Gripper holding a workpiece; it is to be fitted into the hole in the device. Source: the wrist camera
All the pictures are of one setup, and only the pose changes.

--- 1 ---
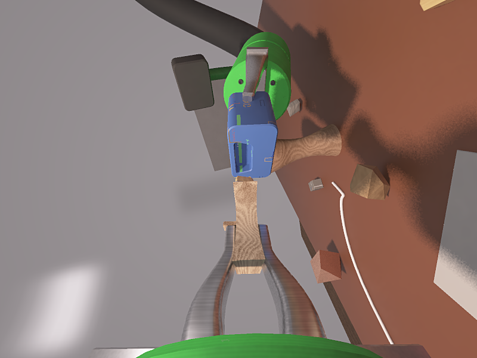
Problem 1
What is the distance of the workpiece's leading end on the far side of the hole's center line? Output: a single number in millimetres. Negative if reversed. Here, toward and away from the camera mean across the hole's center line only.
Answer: 0.0
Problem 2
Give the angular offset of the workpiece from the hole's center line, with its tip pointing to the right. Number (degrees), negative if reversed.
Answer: 0
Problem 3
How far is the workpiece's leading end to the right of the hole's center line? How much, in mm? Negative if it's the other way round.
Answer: 0.0
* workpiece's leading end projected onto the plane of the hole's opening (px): [243, 159]
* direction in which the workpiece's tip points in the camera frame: [-0.01, -0.79, 0.61]

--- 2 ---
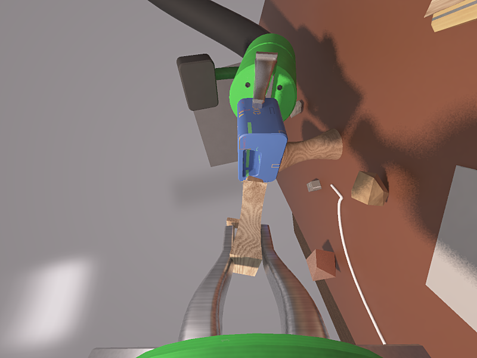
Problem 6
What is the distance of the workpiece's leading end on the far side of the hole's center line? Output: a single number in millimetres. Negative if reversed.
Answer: -4.2
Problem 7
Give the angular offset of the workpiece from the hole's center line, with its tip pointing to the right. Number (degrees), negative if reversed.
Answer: 10
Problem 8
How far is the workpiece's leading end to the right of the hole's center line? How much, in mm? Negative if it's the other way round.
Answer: 0.5
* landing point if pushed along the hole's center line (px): [251, 161]
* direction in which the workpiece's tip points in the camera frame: [0.16, -0.76, 0.63]
